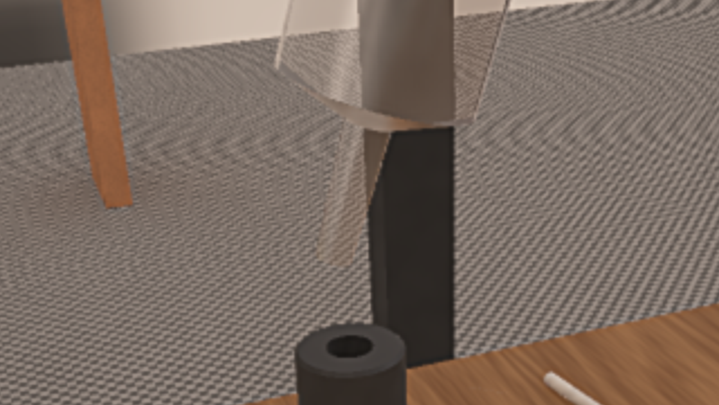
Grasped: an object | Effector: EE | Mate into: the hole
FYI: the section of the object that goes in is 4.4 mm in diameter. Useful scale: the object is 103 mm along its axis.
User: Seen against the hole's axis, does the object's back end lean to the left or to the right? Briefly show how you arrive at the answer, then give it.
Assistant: Tip at (332, 258)
20 mm back along its center line: (387, 46)
If it were straight, that would be at (319, 41)
The difference has a component of 68.5 px to the right
At about 11.68 px/mm, that's 68.5 / 11.68 = 5.9 mm
Its back end leans asin(5.9 / 20) = 17° that way, so its tip points to the left
So: Right
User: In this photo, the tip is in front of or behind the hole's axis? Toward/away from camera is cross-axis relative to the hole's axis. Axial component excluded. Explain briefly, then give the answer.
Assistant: Tip at (332, 258), hole at (349, 346)
Gap along the axis ≈ 10.2 mm
Pushed straight in, it lands at (338, 354)
Its miss has a component of 7.1 px toward the viewer
Scale that way ≈ 4.77 px/mm
Offset = 7.1 / 4.77 = 1.5 mm
So: In front
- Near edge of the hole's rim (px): (350, 358)
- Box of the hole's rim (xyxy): [325, 335, 373, 358]
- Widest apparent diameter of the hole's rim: 48 px
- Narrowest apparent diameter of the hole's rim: 23 px
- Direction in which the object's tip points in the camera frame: [-0.26, 0.87, 0.42]
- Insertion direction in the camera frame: [0.03, 0.86, 0.50]
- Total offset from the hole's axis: 1.9 mm
